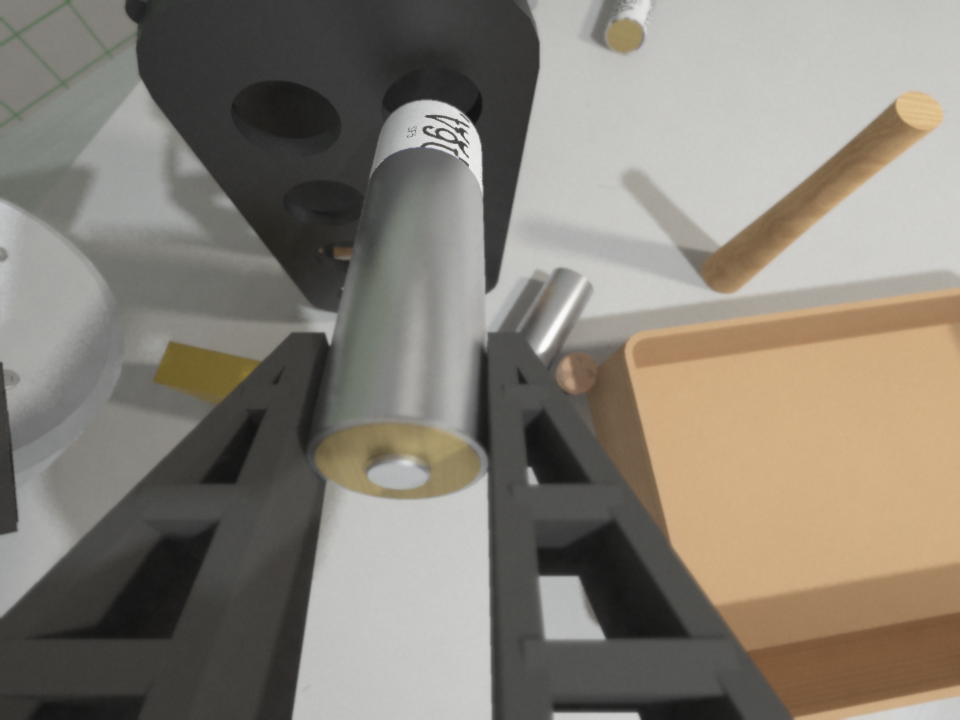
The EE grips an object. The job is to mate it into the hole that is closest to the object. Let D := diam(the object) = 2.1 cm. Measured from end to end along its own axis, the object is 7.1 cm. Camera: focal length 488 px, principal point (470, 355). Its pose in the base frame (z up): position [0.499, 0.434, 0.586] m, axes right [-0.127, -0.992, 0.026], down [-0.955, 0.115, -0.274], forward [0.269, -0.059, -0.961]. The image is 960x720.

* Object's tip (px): (430, 152)
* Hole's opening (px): (432, 110)
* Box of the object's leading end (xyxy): [378, 99, 480, 196]
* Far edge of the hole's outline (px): (436, 144)
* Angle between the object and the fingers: 0°
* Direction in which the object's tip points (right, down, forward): [0.00, -0.78, 0.63]
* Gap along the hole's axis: 10.5 mm
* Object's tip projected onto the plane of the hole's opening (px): (425, 110)

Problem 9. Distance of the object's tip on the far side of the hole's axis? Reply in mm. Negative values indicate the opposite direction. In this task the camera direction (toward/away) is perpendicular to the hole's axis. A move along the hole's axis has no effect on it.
-0.2

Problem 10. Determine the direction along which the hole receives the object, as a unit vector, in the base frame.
[1.00, 0.00, 0.00]

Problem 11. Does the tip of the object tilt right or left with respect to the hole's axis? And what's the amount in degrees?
6° right

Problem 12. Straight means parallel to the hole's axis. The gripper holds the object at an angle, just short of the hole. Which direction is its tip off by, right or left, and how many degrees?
Right, 6 degrees

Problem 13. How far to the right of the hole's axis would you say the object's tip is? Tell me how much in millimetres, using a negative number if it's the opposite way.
-1.6

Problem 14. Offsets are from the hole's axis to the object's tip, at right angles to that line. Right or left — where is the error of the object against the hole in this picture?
Left

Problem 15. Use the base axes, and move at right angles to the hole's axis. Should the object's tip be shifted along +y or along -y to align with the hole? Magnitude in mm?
1.6 mm -y

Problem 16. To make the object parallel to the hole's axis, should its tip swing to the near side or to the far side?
Near side

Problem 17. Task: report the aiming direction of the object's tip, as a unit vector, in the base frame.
[0.91, -0.13, -0.39]
